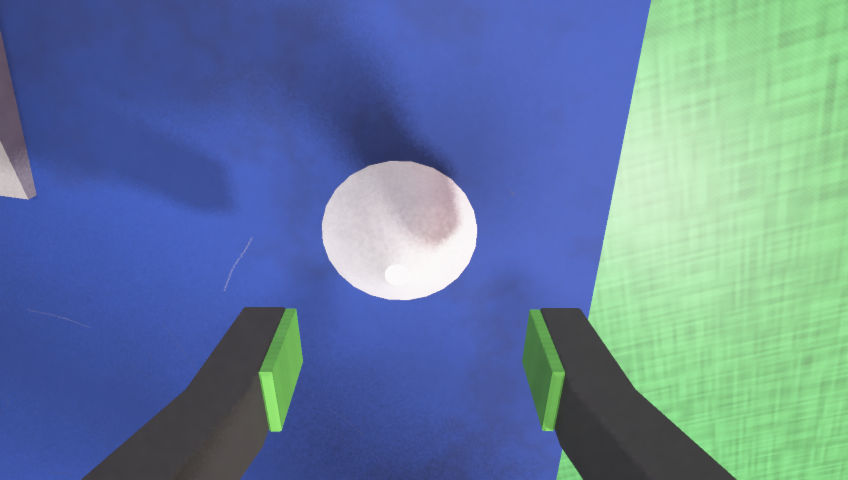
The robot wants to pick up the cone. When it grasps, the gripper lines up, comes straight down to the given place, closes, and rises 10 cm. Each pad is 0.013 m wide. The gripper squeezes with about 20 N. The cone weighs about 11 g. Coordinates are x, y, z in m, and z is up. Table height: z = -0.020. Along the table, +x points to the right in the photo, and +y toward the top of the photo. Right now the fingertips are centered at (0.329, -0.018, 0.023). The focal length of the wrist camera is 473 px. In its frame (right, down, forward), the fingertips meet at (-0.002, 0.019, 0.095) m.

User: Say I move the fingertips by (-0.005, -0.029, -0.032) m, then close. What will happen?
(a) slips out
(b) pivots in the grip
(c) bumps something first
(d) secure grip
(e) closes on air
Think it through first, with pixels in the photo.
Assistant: Open fingertips: (319, 345) and (474, 346)
Their height above the table: 0.011 m
Way in: clear.
Between the pads: nothing. They close 0.012 m to the side of it.
Answer: e

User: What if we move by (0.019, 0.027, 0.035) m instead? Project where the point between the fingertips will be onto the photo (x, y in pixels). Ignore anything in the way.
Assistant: (578, 337)

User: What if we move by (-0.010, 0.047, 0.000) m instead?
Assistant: (343, 96)
